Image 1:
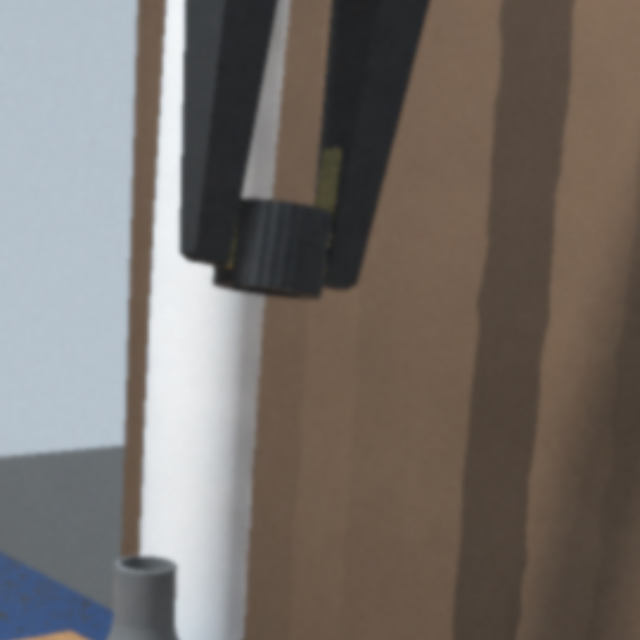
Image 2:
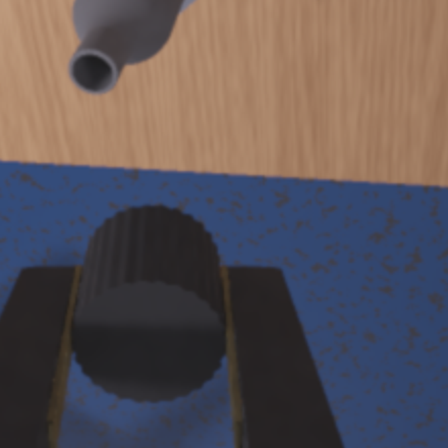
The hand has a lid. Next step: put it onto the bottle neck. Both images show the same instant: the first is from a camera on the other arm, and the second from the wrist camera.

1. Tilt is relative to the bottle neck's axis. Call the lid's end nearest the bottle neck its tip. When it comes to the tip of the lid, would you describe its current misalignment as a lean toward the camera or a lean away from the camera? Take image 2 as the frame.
Away

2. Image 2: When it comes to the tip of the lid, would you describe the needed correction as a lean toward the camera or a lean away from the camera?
Toward

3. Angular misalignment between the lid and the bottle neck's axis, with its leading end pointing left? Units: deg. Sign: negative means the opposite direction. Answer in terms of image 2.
8

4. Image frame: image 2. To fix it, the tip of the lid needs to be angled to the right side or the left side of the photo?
It needs to be angled to the right side.
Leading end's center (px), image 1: [266, 291]
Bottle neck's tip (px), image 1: [146, 563]
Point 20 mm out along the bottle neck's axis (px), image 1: [149, 446]
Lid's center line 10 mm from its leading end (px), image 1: [274, 231]
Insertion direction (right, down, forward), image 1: [-0.03, 0.97, 0.23]
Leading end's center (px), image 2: [152, 261]
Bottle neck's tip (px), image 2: [92, 72]
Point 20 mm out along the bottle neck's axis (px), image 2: [60, 132]
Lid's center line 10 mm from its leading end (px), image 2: [149, 318]
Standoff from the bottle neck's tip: 44.8 mm
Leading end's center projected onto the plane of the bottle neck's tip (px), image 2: [198, 85]
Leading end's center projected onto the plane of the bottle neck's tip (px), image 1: [253, 550]

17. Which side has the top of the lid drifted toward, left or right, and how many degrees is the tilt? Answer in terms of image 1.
Right, 5°

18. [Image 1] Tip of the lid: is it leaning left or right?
Left.
